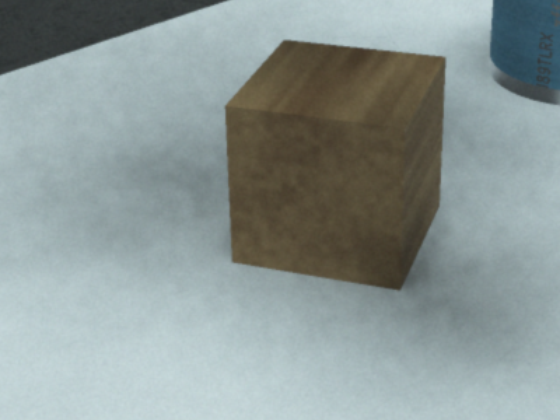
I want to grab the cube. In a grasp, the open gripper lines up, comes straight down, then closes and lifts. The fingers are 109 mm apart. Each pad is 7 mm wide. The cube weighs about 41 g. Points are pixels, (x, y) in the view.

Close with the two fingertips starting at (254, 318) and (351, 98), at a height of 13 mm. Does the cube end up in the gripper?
Yes
